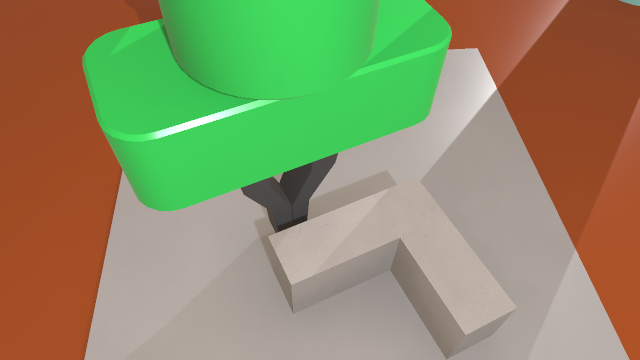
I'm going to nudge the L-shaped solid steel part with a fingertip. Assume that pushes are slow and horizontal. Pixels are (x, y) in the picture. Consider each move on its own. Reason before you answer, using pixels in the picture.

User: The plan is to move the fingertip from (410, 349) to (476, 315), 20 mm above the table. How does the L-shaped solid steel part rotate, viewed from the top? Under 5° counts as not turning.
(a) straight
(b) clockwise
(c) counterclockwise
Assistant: Center of mass: (389, 259)
Looking along the push, its line passes 42 mm right of the center of mass.
Pushing on the right turns it counterclockwise.
Answer: c

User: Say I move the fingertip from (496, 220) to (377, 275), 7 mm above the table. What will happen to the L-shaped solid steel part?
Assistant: Center of mass: (389, 259)
Looking along the push, its line passes 1 mm left of the center of mass.
That leaves almost no lever to turn it.
Answer: It slides along with almost no turn.

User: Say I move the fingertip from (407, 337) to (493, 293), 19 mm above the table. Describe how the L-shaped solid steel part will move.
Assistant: Center of mass: (389, 259)
Looking along the push, its line passes 37 mm right of the center of mass.
Pushing on the right turns it counterclockwise.
Answer: It slides, and turns counterclockwise by about 35° (seen from above).

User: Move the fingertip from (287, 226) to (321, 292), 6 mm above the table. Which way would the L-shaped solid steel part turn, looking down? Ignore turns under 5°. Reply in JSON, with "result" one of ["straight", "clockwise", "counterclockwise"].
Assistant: Center of mass: (389, 259)
Looking along the push, its line passes 35 mm right of the center of mass.
Pushing on the right turns it counterclockwise.
Answer: {"result": "counterclockwise"}

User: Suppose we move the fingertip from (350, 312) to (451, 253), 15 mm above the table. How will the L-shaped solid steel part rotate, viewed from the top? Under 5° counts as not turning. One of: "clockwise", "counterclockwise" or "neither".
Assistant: Center of mass: (389, 259)
Looking along the push, its line passes 12 mm right of the center of mass.
Pushing on the right turns it counterclockwise.
Answer: counterclockwise

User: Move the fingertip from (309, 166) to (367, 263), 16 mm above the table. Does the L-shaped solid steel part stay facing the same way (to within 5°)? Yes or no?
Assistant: Center of mass: (389, 259)
Looking along the push, its line passes 11 mm right of the center of mass.
Pushing on the right turns it counterclockwise.
Answer: No
